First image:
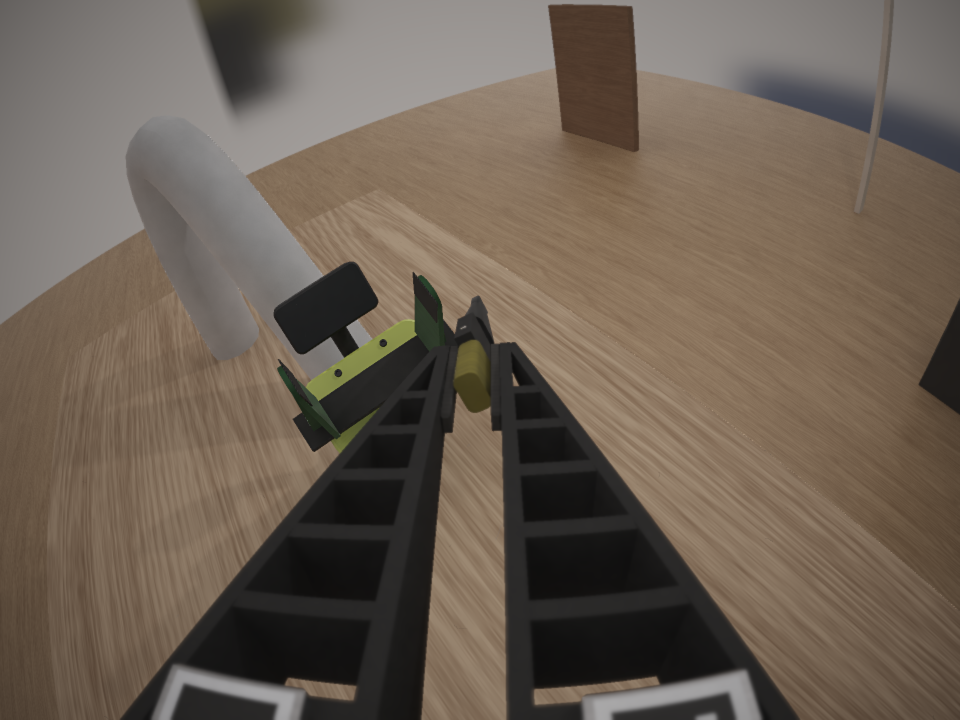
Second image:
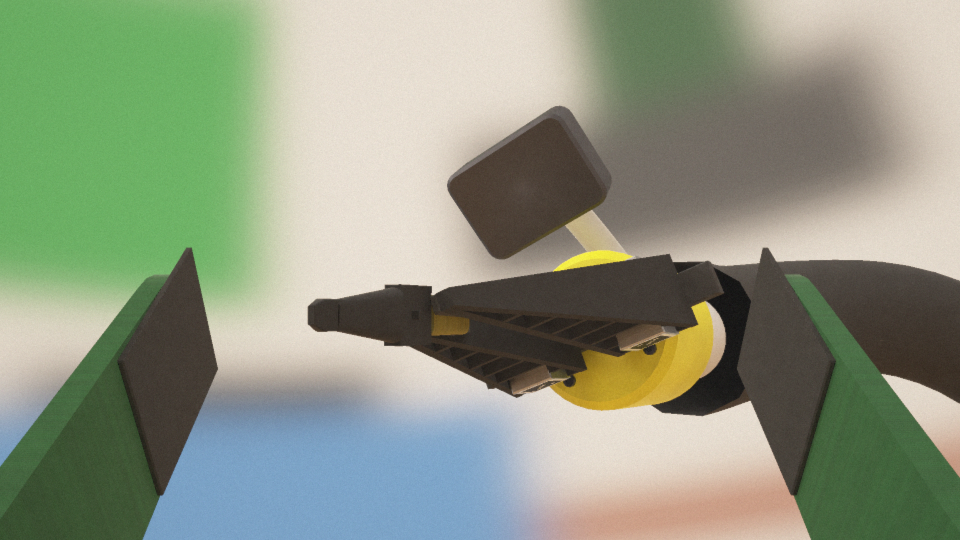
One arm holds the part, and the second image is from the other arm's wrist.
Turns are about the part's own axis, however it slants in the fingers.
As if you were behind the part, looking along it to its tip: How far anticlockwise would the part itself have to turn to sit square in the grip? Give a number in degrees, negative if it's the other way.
-22
